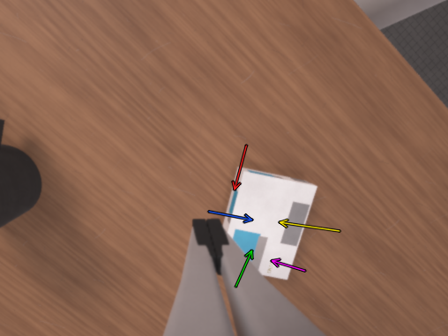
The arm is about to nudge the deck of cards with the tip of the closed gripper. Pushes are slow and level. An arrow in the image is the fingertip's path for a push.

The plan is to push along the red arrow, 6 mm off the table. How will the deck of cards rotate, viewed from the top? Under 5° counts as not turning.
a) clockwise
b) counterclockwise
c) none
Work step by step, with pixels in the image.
The push goes from (246, 145) to (234, 189).
In the image, it goes mostly down.
The center of mass is at (262, 222).
The push's line passes left of the center of mass.
Pushing down, left of the center of mass, turns it counterclockwise.
Answer: b
